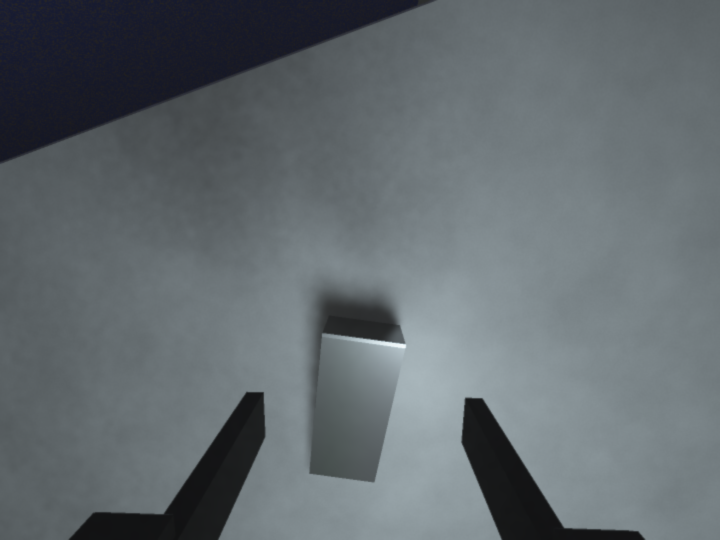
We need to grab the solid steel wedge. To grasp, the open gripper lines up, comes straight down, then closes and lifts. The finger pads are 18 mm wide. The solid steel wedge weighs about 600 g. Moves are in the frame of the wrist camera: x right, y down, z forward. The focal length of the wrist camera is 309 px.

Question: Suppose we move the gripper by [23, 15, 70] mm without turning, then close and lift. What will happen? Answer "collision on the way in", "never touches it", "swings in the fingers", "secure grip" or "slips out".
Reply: collision on the way in

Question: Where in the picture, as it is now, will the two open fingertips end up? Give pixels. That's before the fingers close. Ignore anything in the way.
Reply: [339, 384] and [462, 387]
